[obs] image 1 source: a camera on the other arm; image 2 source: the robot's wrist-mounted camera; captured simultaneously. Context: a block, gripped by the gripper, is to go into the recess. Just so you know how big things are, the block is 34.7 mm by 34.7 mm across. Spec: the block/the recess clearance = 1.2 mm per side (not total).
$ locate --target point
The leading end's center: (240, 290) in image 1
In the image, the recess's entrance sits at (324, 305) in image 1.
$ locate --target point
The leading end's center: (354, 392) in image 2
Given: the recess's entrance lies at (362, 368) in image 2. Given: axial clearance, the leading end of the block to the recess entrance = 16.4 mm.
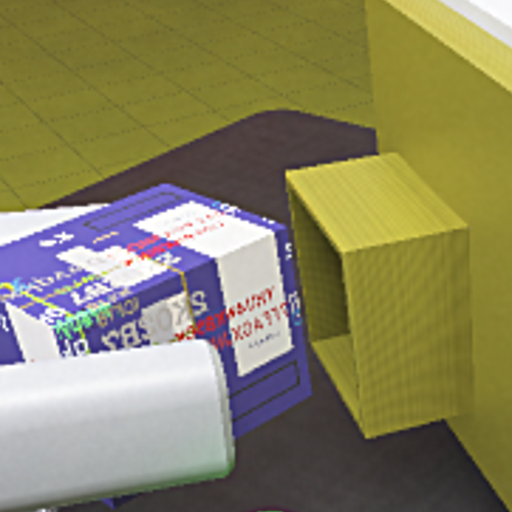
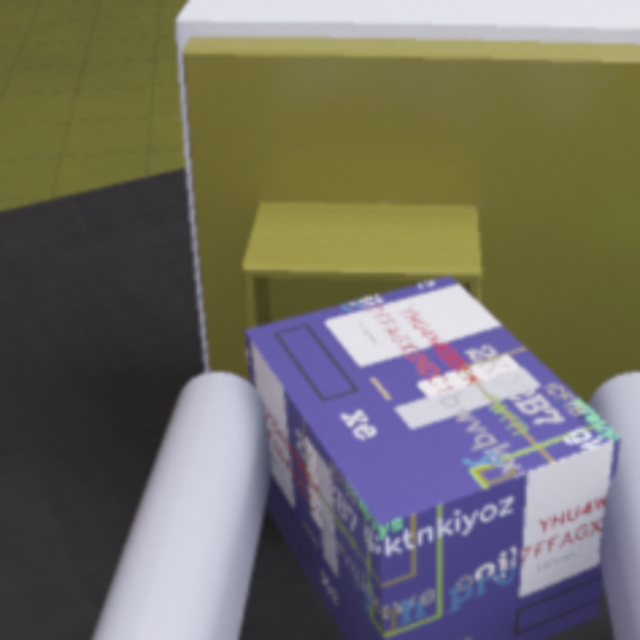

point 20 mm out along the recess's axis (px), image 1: (228, 326)
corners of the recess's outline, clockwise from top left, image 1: (287, 183), (341, 257), (361, 426), (311, 342)
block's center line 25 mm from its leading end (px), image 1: (134, 340)
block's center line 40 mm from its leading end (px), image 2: (475, 545)
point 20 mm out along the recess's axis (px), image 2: (356, 439)
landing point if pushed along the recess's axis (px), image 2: (359, 336)
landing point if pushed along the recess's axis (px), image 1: (320, 273)
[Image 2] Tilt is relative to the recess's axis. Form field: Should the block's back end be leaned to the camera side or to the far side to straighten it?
The back end should be leaned 4° to the far side.
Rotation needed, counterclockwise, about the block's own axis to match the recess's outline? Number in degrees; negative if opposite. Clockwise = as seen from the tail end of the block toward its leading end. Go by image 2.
-1
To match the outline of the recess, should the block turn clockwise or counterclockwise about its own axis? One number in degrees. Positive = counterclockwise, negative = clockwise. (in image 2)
-1
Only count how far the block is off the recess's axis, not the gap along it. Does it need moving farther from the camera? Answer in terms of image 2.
Yes.
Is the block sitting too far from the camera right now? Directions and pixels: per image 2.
No
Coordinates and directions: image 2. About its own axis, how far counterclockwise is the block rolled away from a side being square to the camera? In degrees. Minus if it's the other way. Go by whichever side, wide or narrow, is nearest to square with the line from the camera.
-27
